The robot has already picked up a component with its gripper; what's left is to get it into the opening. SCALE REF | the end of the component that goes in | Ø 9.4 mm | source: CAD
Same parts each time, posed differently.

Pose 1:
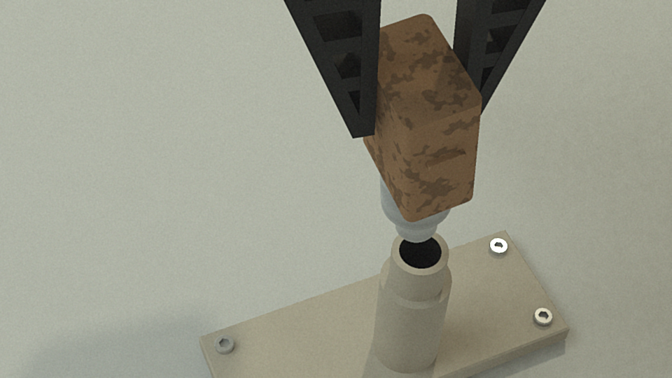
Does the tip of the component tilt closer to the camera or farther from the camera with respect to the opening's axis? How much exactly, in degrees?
farther, 5°

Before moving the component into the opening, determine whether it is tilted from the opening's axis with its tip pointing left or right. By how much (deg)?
right, 4°

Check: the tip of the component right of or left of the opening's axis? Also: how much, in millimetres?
left, 1.8 mm

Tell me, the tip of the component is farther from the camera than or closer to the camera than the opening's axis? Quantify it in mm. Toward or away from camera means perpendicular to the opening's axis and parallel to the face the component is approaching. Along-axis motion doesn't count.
closer, 1.5 mm

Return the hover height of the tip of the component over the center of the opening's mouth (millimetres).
11.7 mm

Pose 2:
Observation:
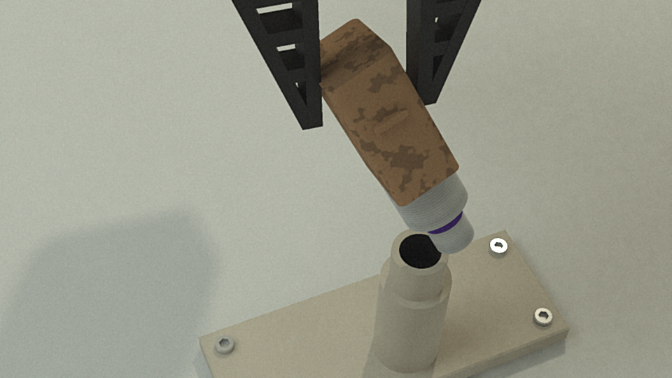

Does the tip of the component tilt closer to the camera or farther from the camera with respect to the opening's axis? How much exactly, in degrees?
closer, 10°

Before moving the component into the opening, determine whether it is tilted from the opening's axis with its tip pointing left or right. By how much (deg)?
right, 33°

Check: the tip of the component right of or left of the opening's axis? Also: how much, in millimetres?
right, 7.6 mm

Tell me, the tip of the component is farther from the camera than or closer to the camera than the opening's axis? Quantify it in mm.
closer, 0.6 mm

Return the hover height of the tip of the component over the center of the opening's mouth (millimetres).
7.6 mm

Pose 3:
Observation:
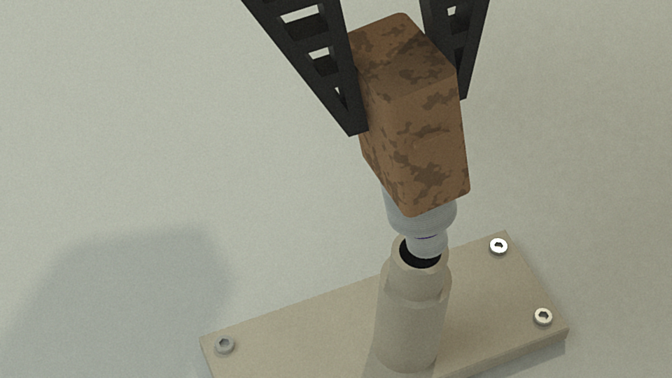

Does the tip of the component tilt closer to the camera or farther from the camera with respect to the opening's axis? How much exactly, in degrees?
closer, 5°

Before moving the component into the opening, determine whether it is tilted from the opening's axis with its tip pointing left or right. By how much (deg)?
right, 13°

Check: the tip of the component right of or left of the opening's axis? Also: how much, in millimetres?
right, 1.4 mm

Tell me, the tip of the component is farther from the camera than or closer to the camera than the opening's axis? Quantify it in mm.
closer, 3.1 mm

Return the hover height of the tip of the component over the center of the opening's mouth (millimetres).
7.9 mm

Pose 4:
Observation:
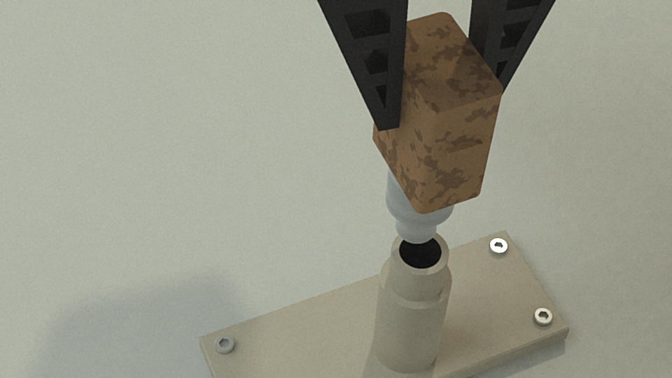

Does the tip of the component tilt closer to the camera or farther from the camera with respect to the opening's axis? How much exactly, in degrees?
0°

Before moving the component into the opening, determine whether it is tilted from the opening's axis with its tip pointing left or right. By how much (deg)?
0°

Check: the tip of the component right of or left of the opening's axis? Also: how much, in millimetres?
left, 1.8 mm

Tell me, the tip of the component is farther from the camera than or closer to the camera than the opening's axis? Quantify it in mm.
farther, 1.9 mm

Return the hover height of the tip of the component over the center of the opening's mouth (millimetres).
6.2 mm

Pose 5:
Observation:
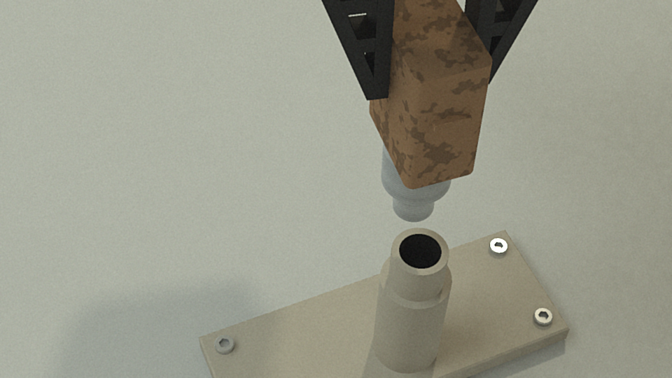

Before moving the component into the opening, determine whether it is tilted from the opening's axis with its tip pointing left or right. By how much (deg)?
right, 1°

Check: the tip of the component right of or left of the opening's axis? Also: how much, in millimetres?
left, 3.2 mm

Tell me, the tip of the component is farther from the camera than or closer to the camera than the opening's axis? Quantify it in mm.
farther, 3.3 mm

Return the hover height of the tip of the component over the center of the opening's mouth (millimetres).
12.1 mm

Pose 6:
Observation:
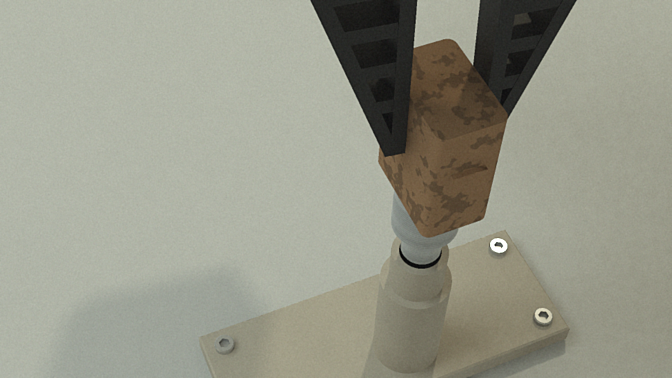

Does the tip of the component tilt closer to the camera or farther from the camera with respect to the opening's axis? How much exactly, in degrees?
0°

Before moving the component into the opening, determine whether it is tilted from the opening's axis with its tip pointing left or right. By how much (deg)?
0°

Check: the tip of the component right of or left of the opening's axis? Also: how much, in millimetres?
0.0 mm

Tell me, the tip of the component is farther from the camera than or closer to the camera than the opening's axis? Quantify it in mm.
0.0 mm

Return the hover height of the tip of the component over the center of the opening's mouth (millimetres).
1.1 mm

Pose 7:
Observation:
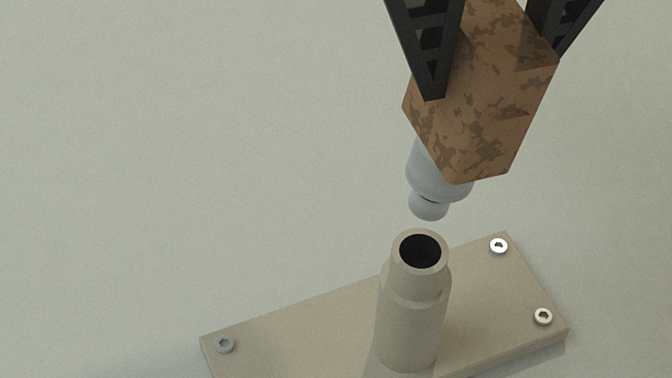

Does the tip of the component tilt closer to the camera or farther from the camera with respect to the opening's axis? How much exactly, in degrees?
closer, 4°

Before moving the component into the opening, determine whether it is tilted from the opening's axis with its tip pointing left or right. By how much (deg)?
left, 8°

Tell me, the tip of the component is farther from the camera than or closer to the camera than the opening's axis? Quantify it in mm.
farther, 4.0 mm

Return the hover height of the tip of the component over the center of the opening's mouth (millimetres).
12.2 mm

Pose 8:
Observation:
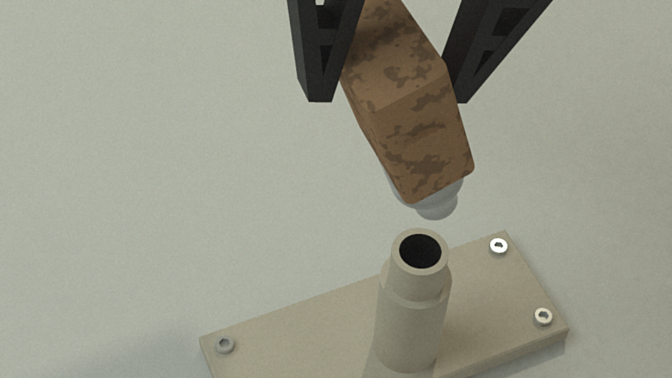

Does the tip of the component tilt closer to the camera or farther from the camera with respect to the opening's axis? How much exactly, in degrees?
farther, 10°

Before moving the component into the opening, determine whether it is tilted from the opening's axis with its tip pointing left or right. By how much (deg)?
right, 15°

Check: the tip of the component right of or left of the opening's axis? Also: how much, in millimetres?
right, 1.7 mm

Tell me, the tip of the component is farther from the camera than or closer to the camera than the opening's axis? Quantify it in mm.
closer, 3.7 mm

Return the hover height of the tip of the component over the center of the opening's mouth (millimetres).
23.9 mm
